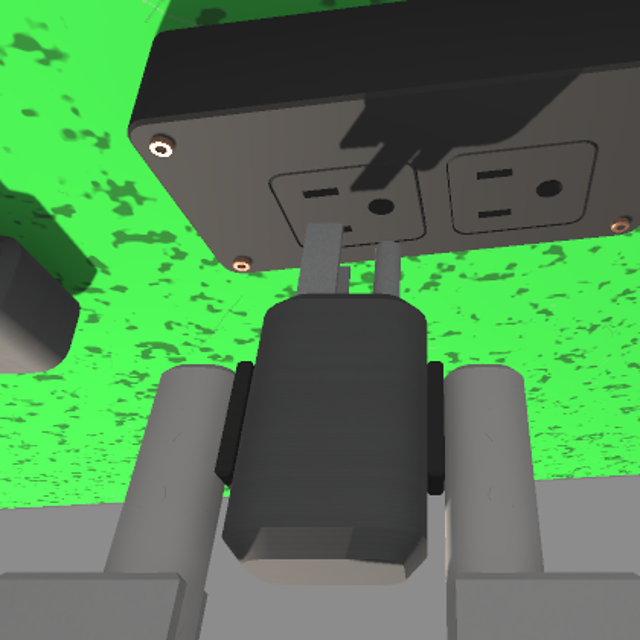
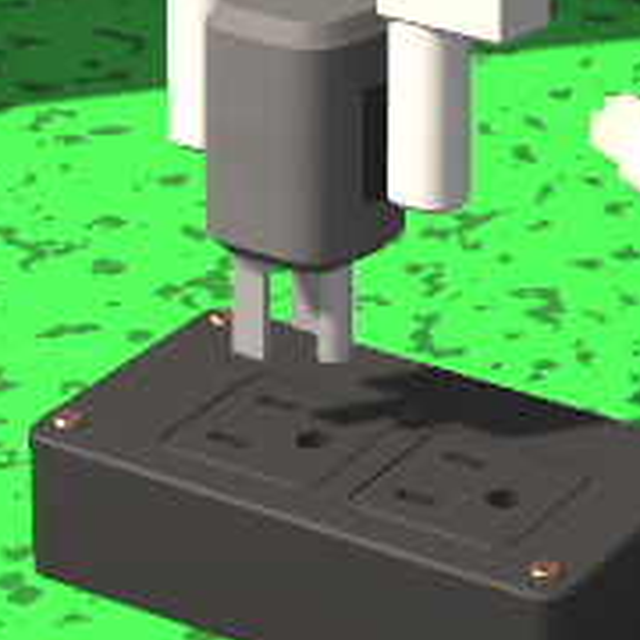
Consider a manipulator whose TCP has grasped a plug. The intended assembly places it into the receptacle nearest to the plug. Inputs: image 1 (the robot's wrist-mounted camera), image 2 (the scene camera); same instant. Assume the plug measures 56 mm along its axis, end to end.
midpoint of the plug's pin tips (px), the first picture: (357, 246)
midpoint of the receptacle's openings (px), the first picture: (353, 209)
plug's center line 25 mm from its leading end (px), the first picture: (346, 365)
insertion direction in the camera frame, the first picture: [-0.06, -0.85, 0.53]
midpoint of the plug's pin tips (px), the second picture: (305, 351)
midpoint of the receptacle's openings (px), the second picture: (281, 429)
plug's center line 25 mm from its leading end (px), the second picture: (305, 195)
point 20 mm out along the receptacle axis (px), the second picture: (279, 311)
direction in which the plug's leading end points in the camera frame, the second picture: [-0.04, 0.98, 0.19]
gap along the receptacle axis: 12.0 mm
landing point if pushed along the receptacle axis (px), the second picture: (306, 421)
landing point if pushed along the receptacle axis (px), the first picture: (357, 197)
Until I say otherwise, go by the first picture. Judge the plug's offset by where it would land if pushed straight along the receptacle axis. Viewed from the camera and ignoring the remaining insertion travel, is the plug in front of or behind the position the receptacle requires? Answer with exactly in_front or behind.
in_front
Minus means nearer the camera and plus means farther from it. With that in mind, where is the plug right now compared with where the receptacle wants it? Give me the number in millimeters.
-4.2 mm
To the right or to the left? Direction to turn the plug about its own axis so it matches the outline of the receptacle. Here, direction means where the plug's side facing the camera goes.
left
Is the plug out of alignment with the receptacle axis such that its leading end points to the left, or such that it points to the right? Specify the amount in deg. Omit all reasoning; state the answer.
right, 3.8°
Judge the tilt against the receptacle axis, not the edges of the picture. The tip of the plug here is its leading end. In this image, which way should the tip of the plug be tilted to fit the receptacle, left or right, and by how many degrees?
Left, 3.8 degrees
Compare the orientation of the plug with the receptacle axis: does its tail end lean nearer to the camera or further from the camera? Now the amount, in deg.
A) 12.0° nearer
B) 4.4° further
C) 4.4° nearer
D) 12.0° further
C
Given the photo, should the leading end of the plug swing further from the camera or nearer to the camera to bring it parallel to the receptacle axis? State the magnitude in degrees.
nearer, 4.4°
